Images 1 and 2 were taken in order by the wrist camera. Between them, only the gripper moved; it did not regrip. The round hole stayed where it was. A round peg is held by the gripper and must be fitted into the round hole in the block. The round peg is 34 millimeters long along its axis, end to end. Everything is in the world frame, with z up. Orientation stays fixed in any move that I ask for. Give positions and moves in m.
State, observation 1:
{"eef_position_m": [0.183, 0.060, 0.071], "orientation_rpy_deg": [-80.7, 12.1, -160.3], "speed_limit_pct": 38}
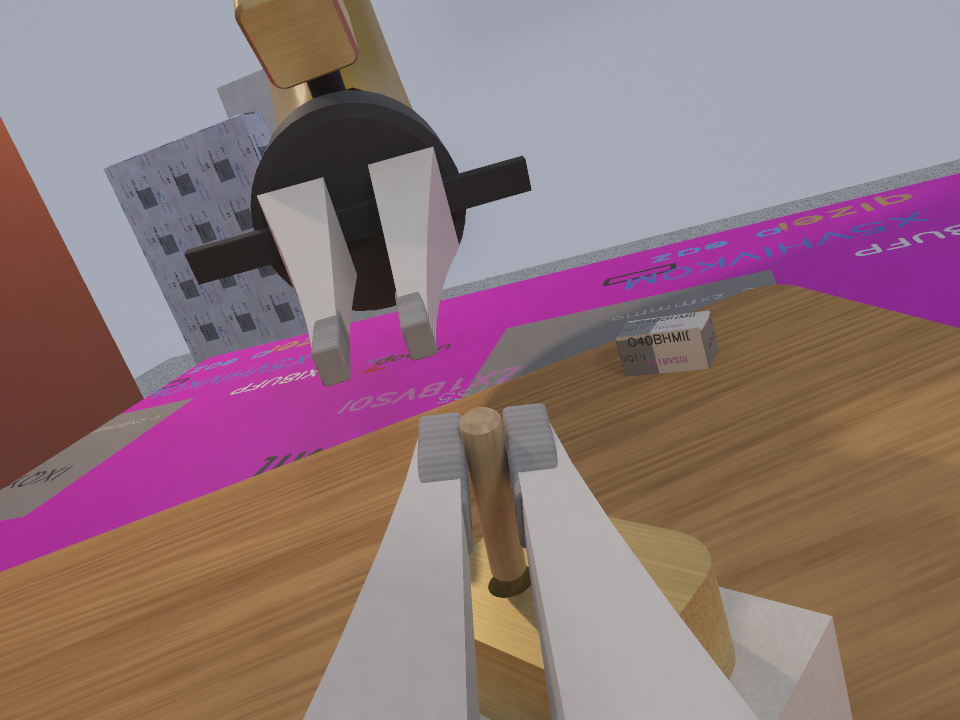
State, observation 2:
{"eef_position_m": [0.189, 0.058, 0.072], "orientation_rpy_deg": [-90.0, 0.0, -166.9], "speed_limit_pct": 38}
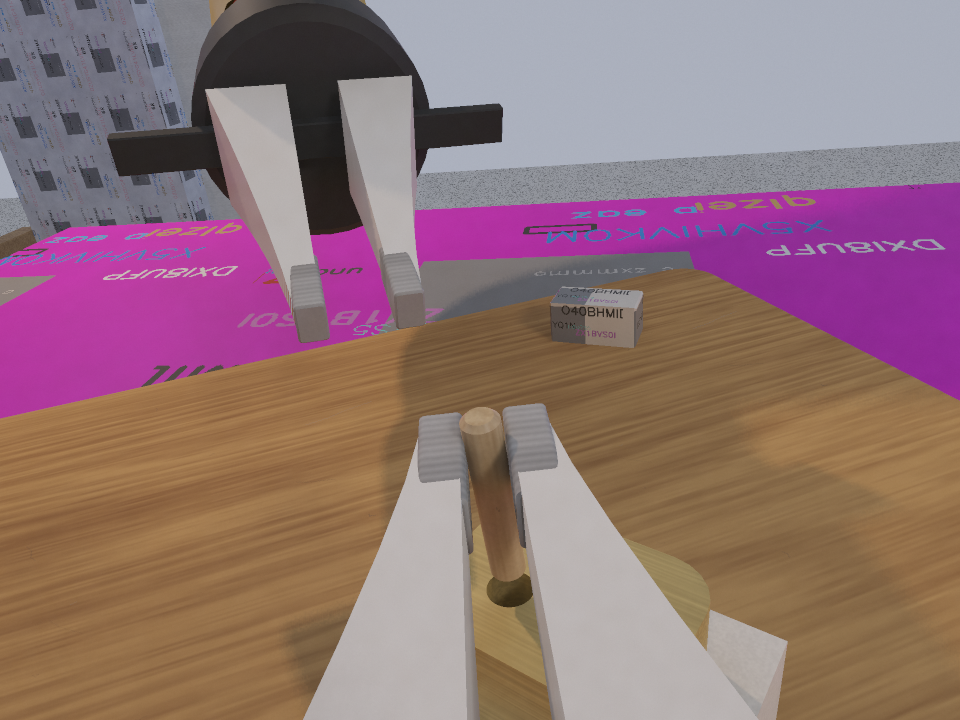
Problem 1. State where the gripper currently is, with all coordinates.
[0.189, 0.058, 0.072]
